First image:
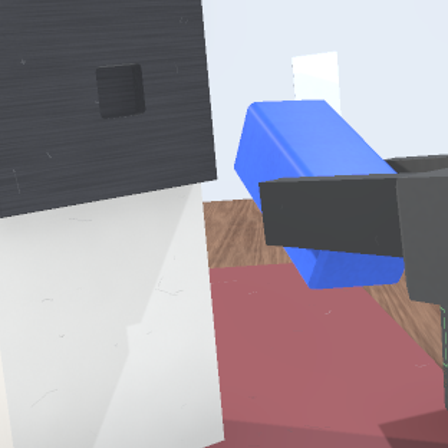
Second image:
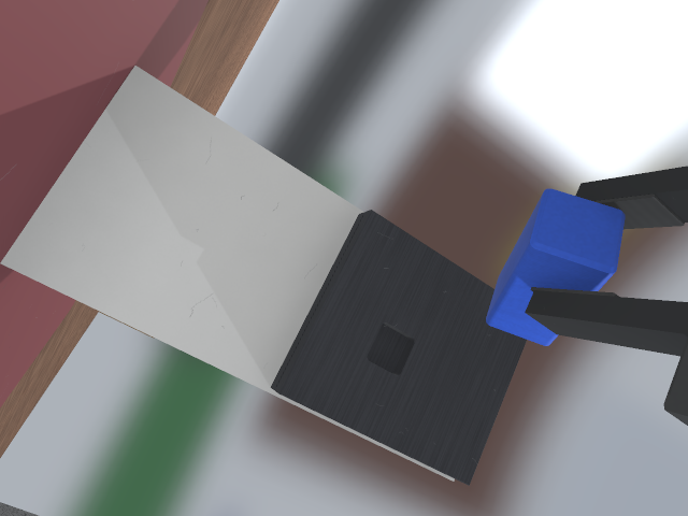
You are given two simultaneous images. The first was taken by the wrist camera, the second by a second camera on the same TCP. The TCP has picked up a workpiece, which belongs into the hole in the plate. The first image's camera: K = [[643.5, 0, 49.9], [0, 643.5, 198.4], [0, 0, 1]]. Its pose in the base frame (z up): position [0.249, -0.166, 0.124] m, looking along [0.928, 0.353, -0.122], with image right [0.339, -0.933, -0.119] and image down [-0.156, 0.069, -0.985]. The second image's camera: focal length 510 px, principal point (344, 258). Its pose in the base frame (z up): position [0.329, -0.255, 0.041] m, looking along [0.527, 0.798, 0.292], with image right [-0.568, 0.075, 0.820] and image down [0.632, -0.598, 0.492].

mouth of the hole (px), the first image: (121, 90)
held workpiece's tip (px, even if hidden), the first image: (277, 134)
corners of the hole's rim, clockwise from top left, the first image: (95, 66), (140, 62), (146, 114), (100, 119)
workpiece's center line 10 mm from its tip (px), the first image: (300, 164)
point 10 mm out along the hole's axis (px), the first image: (137, 87)
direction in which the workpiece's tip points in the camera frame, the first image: [-0.12, -0.59, 0.80]
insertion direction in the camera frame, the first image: [-0.38, -0.07, 0.92]
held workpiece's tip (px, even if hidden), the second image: (522, 309)
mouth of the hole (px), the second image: (391, 349)
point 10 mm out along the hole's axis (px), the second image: (403, 352)
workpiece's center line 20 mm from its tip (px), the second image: (553, 265)
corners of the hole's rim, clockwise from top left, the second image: (383, 320), (416, 339), (399, 377), (365, 359)
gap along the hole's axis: 79.7 mm
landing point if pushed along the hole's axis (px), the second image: (376, 302)
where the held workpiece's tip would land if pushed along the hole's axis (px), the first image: (88, 140)
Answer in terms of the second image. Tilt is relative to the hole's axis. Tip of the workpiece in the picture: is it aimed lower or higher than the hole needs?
lower
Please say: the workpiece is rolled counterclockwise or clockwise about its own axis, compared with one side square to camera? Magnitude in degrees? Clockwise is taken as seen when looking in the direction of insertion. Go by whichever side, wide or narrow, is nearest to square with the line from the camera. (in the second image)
16° counterclockwise
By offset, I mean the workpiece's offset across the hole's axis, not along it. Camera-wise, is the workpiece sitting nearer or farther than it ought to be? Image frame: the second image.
nearer
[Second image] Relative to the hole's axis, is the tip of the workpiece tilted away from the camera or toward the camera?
away
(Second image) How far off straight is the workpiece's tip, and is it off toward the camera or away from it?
25°, away from the camera
